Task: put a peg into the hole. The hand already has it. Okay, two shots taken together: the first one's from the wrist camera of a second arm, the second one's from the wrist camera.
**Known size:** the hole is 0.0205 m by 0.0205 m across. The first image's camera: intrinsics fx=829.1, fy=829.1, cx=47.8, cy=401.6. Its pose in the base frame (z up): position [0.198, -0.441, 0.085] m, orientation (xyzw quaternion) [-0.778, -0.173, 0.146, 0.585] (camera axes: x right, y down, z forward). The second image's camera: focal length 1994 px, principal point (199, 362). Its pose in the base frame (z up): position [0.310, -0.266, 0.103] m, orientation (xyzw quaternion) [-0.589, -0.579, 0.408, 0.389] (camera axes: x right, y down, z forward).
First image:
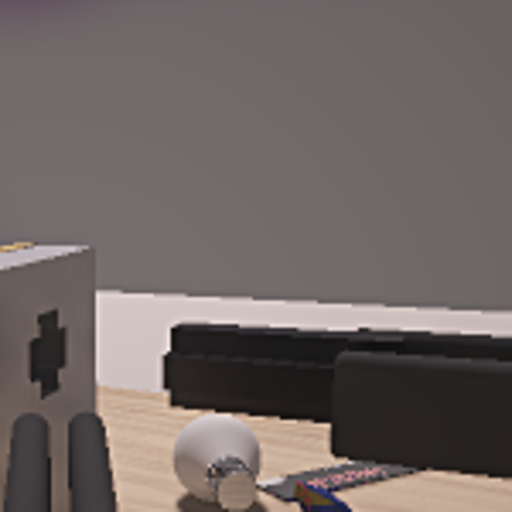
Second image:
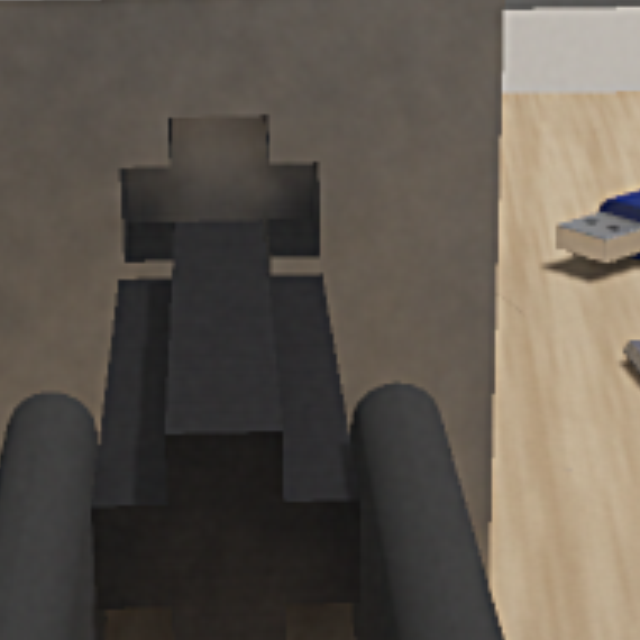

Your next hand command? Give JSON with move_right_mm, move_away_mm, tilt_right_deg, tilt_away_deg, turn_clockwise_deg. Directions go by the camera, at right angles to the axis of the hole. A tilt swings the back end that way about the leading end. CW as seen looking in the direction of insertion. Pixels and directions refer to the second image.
{"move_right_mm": 0.2, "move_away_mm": 0.0, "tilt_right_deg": 0, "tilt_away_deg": 0, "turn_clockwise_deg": 0}
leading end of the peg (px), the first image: (175, 364)
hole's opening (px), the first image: (48, 353)
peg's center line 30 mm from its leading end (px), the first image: (313, 375)
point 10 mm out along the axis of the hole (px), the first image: (87, 357)
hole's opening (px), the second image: (220, 212)
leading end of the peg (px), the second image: (221, 317)
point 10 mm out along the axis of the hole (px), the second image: (221, 242)
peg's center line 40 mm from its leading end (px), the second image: (226, 512)
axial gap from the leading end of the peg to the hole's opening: 31.7 mm
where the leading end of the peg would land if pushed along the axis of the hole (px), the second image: (219, 212)
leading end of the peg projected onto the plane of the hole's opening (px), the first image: (48, 353)
